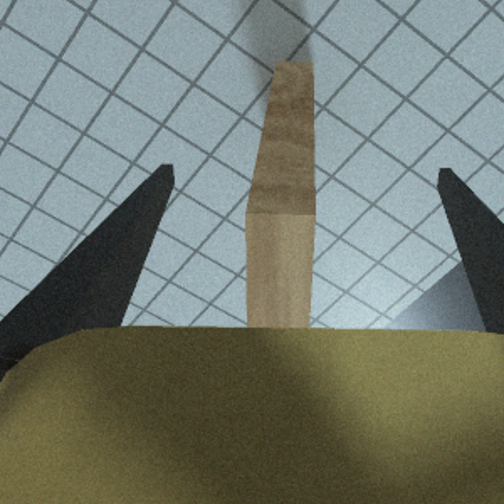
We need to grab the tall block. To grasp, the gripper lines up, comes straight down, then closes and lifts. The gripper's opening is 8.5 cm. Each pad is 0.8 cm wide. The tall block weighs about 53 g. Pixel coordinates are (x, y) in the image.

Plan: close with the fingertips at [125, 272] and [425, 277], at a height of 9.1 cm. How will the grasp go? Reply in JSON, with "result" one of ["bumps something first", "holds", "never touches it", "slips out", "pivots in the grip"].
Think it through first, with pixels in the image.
Way in: clear.
The fingers overlap it by 1.0 cm from their tips.
Width at the pads: 1.6 cm
Once gripped, the pads press on it head-on.
Weight: about 53 g
Center of mass: [288, 178], 0.4 cm horizontally from the middle of where it's gripped
The pads can hold that.
Answer: {"result": "holds"}
